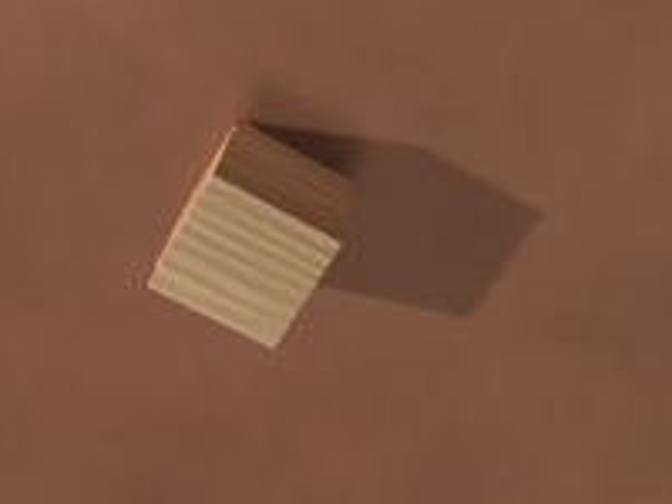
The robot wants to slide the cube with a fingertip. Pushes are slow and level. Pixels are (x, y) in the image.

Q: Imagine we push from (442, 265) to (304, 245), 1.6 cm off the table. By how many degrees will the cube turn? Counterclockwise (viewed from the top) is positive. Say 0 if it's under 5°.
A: 0
